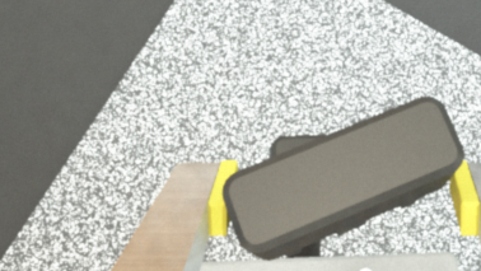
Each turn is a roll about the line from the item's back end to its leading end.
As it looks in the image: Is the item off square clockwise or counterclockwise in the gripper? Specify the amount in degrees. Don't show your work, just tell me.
Counterclockwise, 22°

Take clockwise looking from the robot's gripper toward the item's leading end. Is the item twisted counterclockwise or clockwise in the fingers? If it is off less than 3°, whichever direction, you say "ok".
Counterclockwise

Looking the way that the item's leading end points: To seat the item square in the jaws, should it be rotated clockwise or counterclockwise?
Clockwise

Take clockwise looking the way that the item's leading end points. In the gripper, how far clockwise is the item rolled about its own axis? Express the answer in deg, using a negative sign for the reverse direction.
-22
